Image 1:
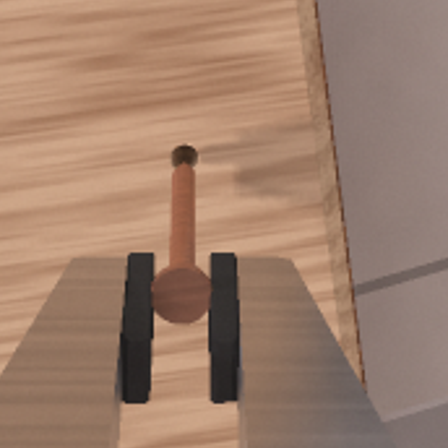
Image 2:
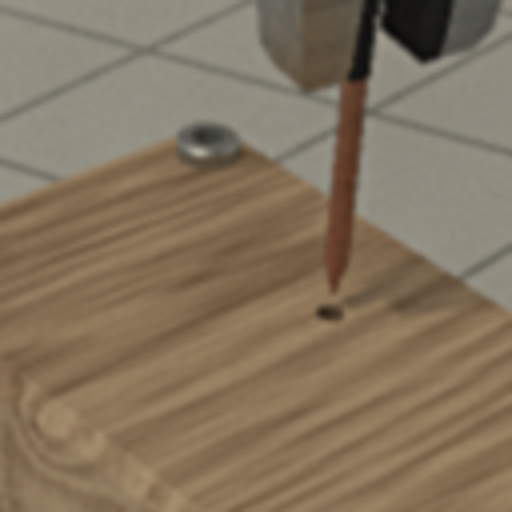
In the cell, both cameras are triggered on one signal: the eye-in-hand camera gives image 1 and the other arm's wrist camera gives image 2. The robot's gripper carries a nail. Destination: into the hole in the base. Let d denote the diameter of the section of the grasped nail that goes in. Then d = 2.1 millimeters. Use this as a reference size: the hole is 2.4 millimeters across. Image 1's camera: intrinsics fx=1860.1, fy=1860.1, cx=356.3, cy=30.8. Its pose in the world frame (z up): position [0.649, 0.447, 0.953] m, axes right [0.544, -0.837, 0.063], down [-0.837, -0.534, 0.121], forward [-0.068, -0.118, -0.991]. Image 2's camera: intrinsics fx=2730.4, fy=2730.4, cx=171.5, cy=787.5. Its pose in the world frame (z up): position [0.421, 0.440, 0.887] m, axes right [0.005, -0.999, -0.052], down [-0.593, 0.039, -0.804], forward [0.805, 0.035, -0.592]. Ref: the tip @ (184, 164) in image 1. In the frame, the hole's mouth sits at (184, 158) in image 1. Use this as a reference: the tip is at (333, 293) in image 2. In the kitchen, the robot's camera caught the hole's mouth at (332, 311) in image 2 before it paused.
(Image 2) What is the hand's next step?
It's lined up and straight, so push it straight in.
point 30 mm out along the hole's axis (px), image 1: (182, 294)
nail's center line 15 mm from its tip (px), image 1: (183, 226)
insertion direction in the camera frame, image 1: [-0.08, -0.27, 0.96]
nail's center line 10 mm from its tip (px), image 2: (344, 183)
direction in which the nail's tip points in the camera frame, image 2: [-0.05, 0.73, 0.68]
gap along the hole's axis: 2 mm
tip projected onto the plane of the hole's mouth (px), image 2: (331, 311)
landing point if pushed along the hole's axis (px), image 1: (184, 157)
